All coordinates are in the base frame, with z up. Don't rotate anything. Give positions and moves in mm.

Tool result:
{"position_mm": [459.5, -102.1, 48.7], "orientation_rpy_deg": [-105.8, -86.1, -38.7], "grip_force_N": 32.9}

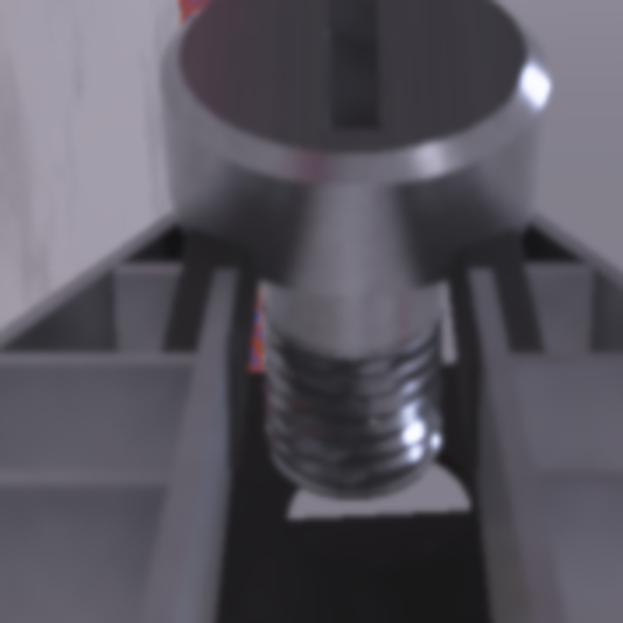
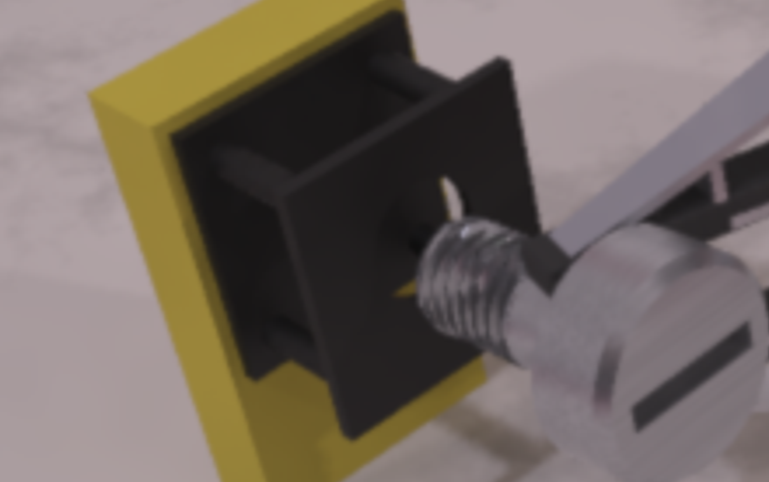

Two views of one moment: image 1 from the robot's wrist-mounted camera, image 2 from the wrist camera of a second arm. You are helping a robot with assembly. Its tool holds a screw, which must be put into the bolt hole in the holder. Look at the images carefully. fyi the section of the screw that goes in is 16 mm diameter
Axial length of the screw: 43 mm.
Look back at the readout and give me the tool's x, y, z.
[459.5, -102.1, 48.7]
